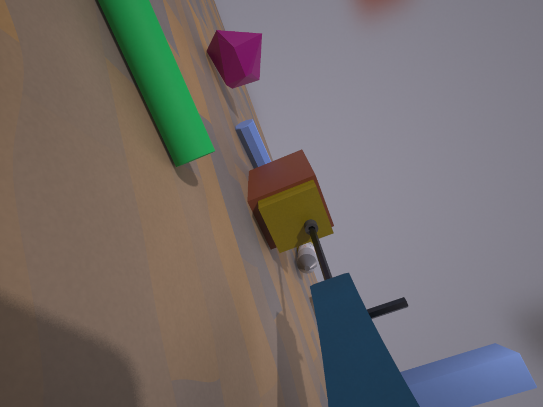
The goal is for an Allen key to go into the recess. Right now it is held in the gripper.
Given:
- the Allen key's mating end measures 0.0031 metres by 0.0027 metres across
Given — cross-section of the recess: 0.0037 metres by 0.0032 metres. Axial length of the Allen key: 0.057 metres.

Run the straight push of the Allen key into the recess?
Yes. It's lined up and straight, so push it straight in.
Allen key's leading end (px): (312, 230)
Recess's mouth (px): (311, 229)
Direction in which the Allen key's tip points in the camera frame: [-0.05, -0.42, 0.90]
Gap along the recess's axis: 1 mm
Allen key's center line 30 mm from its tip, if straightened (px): (325, 270)
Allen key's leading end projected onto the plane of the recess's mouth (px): (311, 229)
